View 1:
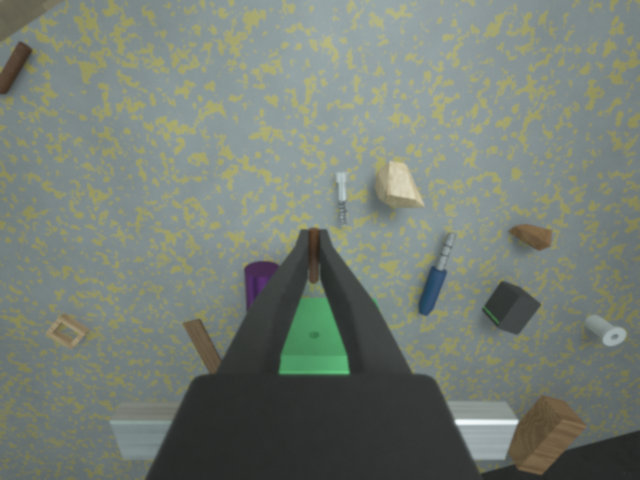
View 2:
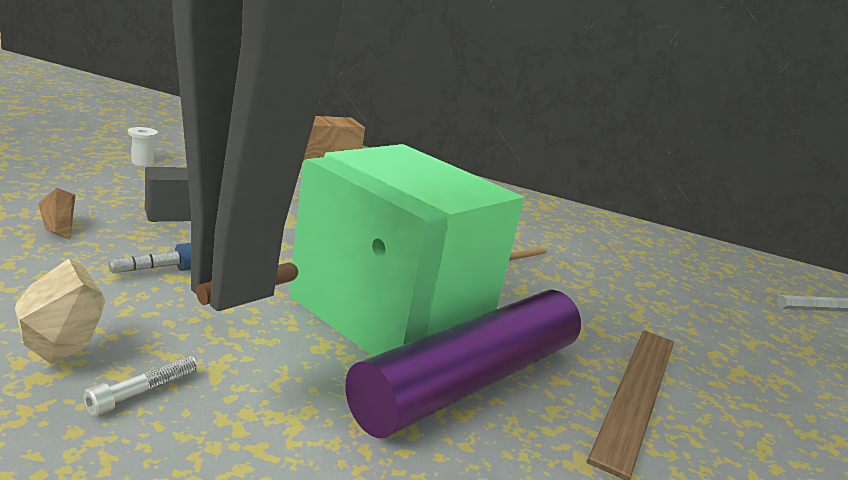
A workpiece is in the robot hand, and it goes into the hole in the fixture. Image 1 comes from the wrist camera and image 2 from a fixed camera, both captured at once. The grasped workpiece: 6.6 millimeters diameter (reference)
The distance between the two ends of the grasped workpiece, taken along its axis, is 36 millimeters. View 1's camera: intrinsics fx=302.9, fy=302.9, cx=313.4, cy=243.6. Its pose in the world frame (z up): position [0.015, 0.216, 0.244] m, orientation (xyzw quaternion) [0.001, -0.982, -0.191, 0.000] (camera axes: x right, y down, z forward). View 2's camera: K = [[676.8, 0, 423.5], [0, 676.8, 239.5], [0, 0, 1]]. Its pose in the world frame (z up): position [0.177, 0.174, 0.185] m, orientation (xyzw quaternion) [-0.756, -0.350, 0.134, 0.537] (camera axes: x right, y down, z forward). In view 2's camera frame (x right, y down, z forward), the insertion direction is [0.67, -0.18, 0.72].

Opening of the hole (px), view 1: [314, 334]
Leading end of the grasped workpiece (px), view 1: [313, 283]
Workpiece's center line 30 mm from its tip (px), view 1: [313, 238]
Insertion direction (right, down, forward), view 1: [0.00, 0.93, 0.37]
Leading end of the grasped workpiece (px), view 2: [296, 270]
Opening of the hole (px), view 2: [378, 247]
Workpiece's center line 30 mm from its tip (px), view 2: [218, 290]
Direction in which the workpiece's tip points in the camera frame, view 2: [0.67, -0.18, 0.72]
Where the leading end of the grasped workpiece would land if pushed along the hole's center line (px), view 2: [379, 248]
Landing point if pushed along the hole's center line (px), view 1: [313, 334]

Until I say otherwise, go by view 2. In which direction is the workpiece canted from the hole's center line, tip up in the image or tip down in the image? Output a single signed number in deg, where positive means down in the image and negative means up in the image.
-0.1

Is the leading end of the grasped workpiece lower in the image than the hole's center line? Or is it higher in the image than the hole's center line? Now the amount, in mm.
0 mm
